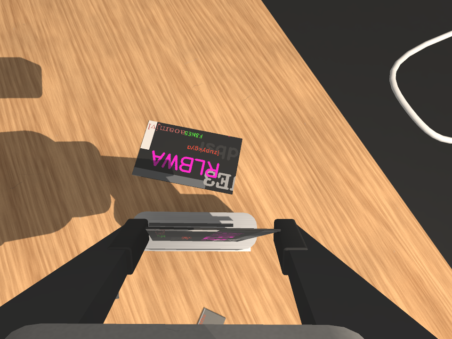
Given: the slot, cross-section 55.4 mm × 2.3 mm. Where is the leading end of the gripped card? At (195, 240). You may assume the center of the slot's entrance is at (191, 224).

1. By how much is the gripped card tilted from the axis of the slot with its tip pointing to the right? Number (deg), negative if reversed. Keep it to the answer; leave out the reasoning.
-6
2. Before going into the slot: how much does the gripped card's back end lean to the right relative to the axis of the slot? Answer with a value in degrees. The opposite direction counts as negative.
6
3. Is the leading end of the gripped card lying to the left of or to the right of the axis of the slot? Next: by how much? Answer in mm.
3.2 mm right
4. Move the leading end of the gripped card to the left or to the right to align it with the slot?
left
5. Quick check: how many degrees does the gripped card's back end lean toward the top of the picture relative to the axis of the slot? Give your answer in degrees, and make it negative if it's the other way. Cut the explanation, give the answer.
0
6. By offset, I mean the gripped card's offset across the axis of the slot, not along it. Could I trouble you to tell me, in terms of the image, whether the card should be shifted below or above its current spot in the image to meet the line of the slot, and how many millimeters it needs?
Above, 10.4 mm
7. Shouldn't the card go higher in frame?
Yes
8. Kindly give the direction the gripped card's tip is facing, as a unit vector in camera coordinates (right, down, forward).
[-0.18, 0.25, 0.95]
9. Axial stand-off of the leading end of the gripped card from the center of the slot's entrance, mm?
Can't tell exactly from nearly end-on: roughly 0 to 21 mm. A side view would settle it.
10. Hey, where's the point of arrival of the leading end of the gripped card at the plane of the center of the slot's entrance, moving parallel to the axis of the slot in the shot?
(195, 240)
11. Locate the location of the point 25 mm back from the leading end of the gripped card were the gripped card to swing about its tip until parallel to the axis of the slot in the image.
(195, 238)
